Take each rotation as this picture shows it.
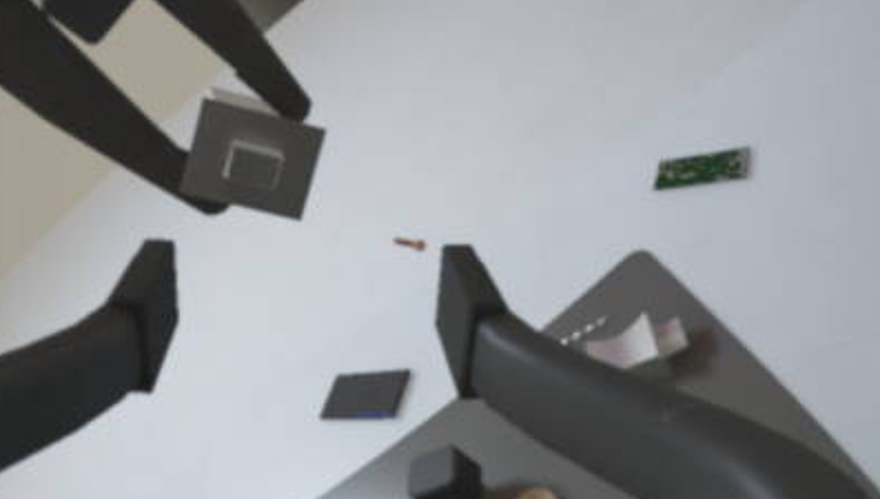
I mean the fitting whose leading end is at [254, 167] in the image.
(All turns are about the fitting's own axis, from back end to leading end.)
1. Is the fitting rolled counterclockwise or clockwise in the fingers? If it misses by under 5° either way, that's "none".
Counterclockwise
